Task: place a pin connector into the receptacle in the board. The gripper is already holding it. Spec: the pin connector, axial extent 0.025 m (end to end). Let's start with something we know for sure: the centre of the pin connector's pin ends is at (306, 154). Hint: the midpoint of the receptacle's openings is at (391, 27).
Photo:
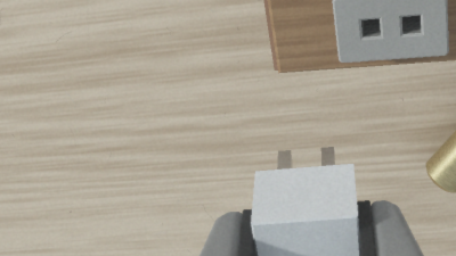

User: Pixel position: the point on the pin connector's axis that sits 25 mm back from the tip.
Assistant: (306, 241)
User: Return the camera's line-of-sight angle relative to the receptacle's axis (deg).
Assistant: 22.2 degrees
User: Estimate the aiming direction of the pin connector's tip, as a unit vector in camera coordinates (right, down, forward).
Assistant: [0.01, -0.57, 0.82]
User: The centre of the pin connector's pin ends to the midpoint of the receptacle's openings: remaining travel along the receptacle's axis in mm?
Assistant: 22.9 mm
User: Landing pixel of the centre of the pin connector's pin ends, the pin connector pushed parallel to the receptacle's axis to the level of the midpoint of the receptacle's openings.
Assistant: (316, 98)
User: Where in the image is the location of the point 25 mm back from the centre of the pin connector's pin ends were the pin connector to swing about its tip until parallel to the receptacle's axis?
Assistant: (292, 234)
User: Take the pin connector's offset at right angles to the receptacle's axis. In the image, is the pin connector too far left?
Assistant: Yes
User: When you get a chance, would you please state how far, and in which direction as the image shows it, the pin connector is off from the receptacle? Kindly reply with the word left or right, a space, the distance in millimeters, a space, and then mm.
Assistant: left 13.7 mm
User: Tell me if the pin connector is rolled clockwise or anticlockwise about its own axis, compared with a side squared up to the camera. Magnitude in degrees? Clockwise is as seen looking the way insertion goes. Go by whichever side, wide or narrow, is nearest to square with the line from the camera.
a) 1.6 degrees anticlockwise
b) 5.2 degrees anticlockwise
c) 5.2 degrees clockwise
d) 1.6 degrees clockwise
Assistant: b
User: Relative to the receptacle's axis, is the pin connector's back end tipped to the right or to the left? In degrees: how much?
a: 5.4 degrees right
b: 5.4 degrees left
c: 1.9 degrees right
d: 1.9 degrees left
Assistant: a
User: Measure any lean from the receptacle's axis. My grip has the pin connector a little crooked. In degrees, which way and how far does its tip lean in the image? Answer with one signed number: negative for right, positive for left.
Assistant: 5.4°
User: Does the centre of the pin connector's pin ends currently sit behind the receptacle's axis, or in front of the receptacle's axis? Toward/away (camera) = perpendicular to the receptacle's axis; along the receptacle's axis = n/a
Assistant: Behind
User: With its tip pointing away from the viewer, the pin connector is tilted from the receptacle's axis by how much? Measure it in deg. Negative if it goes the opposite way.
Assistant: -2.9
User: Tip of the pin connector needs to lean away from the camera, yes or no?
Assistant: Yes
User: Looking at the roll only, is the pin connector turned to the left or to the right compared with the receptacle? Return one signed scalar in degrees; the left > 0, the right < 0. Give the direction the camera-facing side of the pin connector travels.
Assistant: -1.6
